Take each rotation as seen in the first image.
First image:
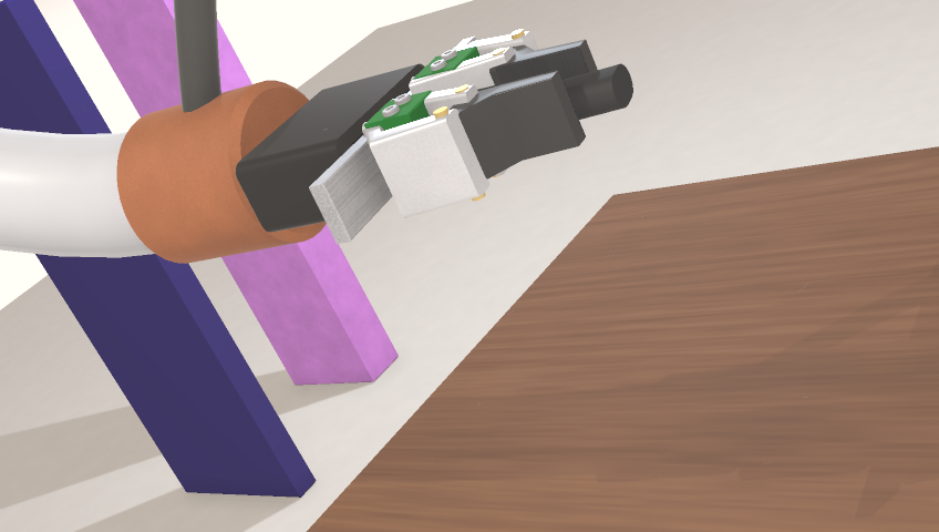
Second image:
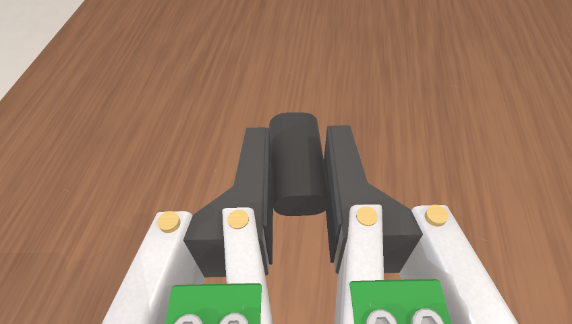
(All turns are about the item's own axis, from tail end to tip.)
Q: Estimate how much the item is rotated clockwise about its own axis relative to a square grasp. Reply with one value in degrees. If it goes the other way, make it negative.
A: -4
